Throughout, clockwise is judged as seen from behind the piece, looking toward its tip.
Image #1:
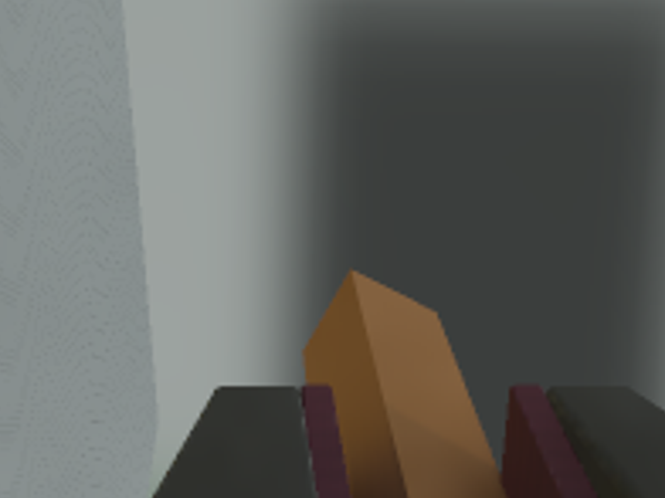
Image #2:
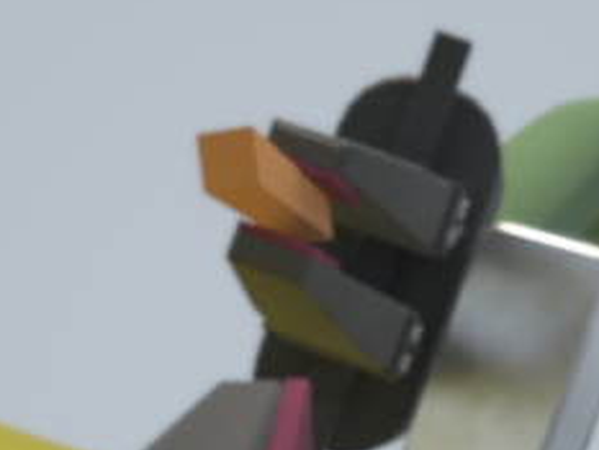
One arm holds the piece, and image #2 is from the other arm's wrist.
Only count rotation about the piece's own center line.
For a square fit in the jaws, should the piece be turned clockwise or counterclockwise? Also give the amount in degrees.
28° counterclockwise

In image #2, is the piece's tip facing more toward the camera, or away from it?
Toward

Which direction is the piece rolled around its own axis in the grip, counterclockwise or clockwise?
Clockwise
